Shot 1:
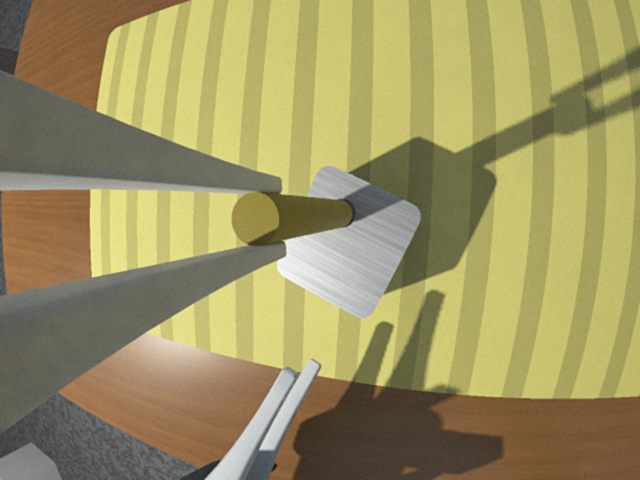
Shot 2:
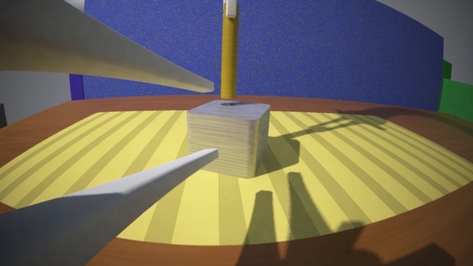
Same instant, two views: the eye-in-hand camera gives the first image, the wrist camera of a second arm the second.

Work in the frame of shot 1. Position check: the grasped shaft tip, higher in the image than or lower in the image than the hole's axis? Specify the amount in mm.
0.3 mm lower
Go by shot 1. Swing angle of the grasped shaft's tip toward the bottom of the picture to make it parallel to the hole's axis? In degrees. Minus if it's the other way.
0
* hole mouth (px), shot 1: (341, 213)
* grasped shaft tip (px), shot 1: (338, 213)
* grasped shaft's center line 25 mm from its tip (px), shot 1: (323, 214)
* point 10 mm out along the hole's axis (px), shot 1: (336, 213)
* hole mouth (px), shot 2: (228, 104)
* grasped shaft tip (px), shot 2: (228, 97)
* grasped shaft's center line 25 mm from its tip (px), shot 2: (229, 71)
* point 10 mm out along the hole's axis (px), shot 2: (228, 94)
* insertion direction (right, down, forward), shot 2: [-0.03, 0.95, 0.32]
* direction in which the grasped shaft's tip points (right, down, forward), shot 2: [-0.03, 0.95, 0.32]
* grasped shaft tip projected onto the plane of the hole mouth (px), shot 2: (228, 104)
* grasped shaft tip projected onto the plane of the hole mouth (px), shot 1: (341, 213)
